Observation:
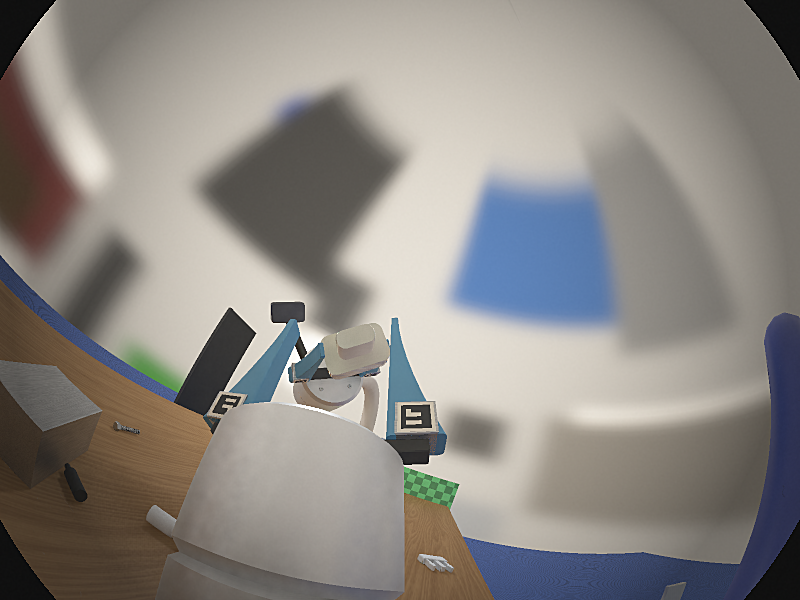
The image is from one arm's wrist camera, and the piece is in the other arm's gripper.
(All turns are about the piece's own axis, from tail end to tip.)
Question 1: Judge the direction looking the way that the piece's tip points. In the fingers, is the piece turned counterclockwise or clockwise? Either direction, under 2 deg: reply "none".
clockwise

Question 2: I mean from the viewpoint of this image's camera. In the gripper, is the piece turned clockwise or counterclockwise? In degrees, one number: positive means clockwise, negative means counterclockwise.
-8

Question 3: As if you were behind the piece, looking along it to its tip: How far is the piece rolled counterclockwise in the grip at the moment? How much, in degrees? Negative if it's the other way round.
-8

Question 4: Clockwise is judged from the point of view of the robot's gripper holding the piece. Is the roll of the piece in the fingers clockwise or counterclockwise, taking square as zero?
clockwise
